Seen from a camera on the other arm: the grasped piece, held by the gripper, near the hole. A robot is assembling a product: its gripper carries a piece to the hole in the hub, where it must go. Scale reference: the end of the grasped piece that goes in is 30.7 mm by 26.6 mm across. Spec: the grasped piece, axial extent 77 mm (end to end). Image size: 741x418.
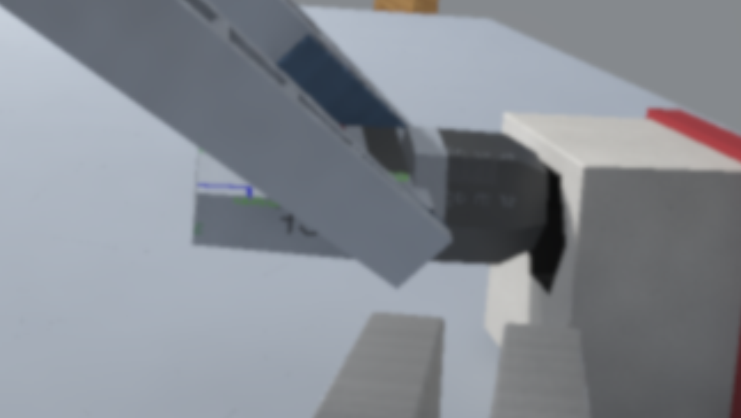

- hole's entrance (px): (544, 226)
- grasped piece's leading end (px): (534, 200)
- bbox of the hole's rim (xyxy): [525, 161, 566, 293]
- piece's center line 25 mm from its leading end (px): (429, 194)
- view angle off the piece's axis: 74°
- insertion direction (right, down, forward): [0.96, 0.05, 0.28]
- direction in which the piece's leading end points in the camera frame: [0.96, 0.08, 0.25]
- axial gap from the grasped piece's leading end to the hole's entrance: 3.1 mm
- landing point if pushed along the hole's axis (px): (546, 200)
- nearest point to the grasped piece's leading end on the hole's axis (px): (532, 226)

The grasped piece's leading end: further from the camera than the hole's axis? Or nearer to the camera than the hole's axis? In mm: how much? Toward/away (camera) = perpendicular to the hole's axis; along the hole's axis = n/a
1.0 mm nearer

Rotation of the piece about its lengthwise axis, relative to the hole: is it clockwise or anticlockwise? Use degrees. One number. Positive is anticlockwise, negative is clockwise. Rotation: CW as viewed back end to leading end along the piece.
-13

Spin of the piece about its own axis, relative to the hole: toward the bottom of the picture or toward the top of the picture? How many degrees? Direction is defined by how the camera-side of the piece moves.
13° down

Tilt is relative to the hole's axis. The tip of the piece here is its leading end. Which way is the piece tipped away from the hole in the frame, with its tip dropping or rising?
dropping

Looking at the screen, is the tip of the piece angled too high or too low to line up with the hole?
Too low
